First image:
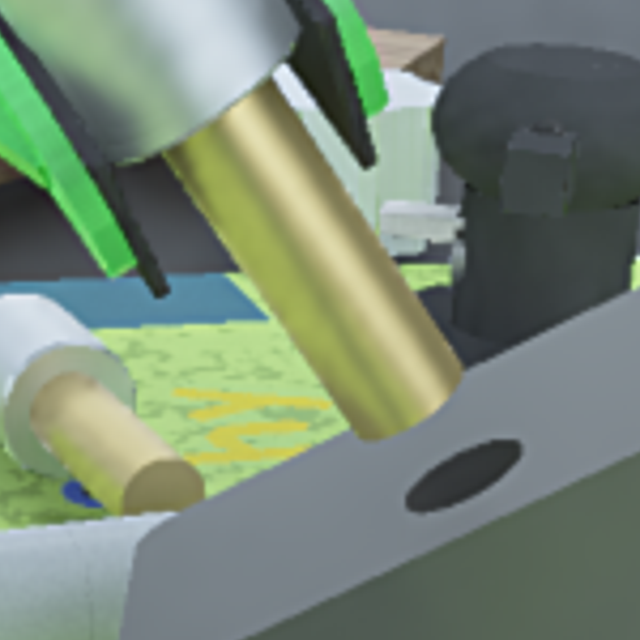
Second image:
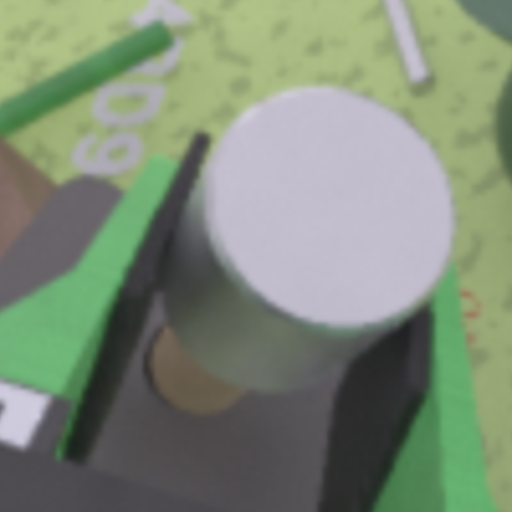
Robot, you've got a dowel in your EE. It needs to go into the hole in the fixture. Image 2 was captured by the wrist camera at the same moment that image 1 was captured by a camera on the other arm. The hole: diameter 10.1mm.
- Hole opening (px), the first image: (463, 475)
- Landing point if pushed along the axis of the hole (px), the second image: (197, 377)
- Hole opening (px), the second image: (194, 361)
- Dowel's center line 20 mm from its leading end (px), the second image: (247, 310)

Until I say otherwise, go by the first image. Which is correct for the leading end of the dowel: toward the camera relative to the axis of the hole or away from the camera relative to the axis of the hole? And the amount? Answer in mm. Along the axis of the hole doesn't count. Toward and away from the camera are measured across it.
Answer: Away, 1.4 mm

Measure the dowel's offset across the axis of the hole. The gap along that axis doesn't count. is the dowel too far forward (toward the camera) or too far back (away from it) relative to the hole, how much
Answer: too far back, 1.4 mm
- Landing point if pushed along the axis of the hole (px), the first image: (449, 476)
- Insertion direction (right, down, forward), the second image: [-0.26, 0.32, 0.91]
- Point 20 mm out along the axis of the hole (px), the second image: (210, 313)

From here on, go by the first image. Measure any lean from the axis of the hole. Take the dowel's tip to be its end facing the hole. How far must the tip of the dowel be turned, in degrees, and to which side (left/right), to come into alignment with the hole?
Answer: 5 degrees, left

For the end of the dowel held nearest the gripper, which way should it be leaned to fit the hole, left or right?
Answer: right
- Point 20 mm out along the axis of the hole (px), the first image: (342, 248)
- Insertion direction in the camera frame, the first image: [0.47, 0.80, 0.37]
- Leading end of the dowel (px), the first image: (408, 400)
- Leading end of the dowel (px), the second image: (202, 363)
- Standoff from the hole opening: 6.9 mm
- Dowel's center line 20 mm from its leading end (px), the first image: (265, 185)

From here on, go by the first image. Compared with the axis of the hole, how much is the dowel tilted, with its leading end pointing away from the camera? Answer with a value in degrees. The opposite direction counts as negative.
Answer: 3

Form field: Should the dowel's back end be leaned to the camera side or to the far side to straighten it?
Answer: The back end should be leaned 3° to the far side.
